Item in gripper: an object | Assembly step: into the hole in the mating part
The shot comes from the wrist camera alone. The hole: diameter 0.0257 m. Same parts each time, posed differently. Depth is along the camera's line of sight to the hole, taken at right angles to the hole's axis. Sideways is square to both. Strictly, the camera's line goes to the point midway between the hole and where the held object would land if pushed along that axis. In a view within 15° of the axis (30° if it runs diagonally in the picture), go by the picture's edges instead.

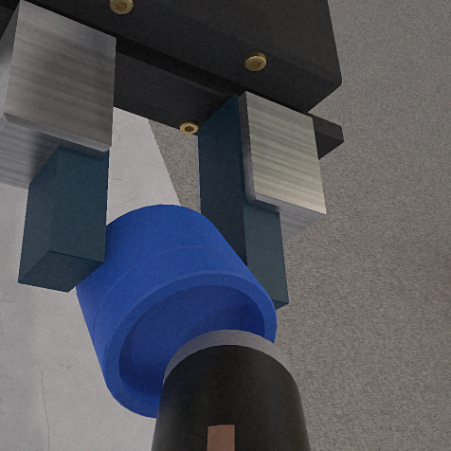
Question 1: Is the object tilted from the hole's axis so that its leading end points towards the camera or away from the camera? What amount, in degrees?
20 degrees away
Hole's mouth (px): [194, 350]
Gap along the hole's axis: 8.6 mm

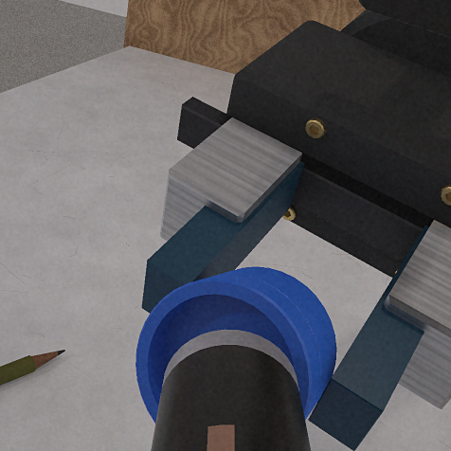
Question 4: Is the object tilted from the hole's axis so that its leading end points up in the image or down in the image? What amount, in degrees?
17 degrees up
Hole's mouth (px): [217, 372]
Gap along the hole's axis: 4.4 mm

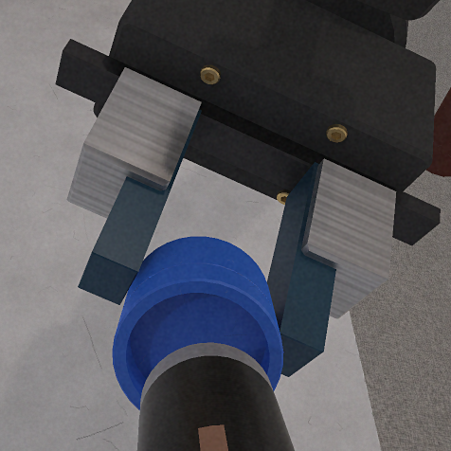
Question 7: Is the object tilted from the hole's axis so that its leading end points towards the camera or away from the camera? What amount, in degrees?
3 degrees away
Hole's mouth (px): [197, 359]
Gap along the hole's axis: 14.0 mm

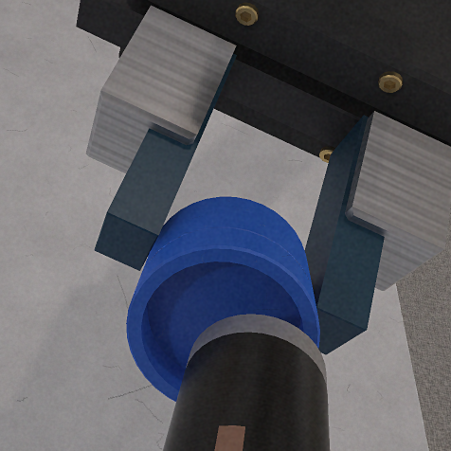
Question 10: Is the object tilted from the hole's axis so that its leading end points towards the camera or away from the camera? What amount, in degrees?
5 degrees towards
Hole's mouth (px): [221, 335]
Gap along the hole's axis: 3.9 mm
